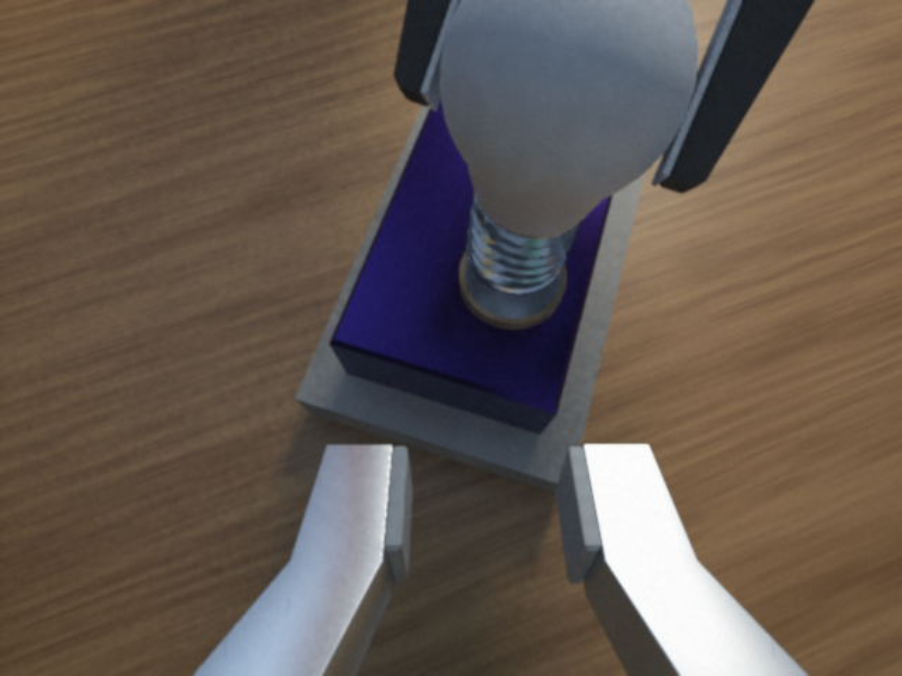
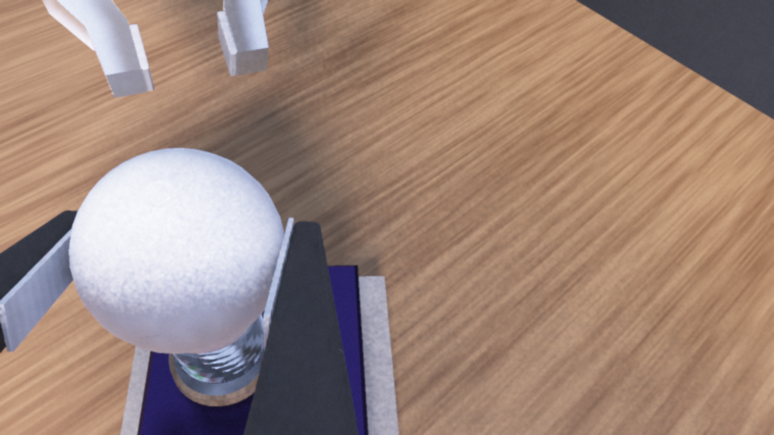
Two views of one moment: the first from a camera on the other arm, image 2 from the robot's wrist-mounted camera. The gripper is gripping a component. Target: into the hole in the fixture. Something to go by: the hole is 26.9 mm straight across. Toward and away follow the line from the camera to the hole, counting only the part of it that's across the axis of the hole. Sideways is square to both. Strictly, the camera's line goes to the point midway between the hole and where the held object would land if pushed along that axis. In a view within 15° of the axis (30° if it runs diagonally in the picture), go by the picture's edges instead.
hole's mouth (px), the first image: [512, 273]
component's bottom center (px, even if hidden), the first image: [514, 255]
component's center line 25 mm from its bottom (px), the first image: [531, 191]
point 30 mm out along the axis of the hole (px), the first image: [527, 212]
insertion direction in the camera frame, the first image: [0.00, 0.36, 0.93]
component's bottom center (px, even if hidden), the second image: [220, 341]
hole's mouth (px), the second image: [221, 351]
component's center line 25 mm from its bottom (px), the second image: [205, 305]
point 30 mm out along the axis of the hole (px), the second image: [207, 301]
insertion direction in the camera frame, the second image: [-0.09, 0.60, 0.79]
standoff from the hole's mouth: 8.7 mm
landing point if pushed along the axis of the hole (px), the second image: [224, 354]
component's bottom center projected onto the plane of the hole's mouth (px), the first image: [510, 270]
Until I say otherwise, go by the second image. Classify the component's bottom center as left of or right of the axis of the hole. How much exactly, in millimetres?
0.6 mm right
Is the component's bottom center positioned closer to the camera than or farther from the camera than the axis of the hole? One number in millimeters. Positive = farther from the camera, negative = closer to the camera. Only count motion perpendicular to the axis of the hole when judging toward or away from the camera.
-1.0
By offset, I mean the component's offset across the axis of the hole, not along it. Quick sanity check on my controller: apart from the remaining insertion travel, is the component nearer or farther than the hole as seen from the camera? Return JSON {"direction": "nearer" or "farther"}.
{"direction": "nearer"}
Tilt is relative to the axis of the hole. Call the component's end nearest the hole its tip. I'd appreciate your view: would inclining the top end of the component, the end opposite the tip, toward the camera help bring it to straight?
No
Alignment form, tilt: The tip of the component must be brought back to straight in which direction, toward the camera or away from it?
The tip must be brought back 5° toward the camera.
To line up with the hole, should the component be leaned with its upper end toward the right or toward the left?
Its upper end should be leaned toward the right.
